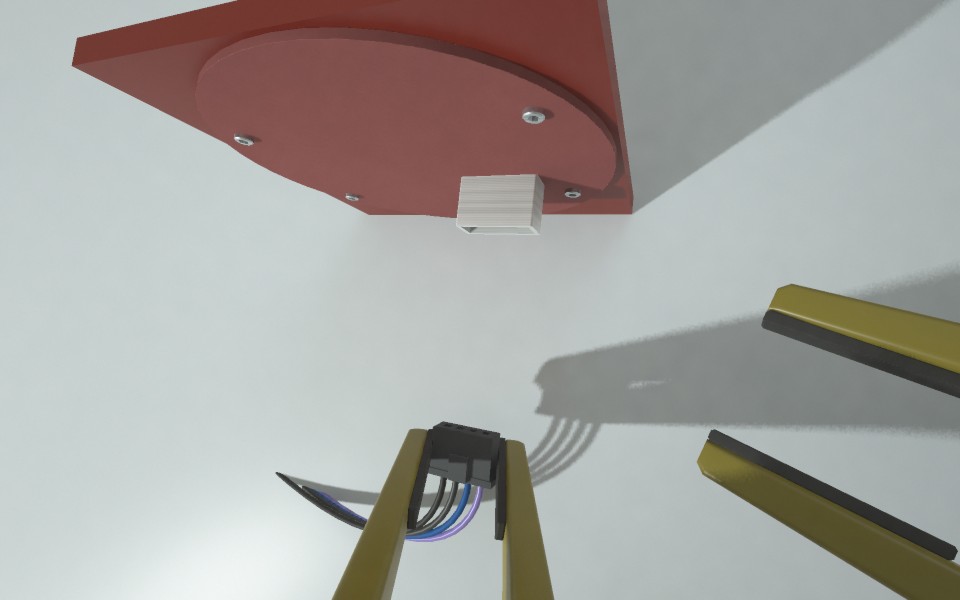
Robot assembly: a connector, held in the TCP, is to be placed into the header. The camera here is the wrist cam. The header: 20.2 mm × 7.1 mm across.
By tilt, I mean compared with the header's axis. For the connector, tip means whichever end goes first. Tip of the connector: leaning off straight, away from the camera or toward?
Toward
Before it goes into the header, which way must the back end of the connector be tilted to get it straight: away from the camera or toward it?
The back end must be tilted 6° toward the camera.
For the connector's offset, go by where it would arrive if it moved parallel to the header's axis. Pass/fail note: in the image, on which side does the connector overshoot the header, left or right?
Left
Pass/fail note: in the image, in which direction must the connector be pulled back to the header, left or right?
Right
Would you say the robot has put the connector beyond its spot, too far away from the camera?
Yes
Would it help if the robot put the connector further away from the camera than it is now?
No
